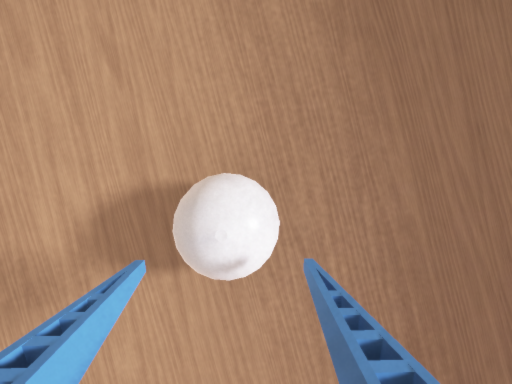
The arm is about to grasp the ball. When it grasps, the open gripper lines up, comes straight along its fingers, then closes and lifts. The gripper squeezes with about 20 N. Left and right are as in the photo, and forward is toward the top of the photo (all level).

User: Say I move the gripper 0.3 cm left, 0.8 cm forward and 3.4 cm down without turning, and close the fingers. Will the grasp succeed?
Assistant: Yes

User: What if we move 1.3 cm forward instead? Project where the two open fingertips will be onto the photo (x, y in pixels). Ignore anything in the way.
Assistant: [145, 233] and [303, 232]

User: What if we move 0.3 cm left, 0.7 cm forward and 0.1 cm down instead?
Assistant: [139, 248] and [296, 247]

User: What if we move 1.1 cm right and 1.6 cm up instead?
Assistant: [155, 281] and [346, 278]
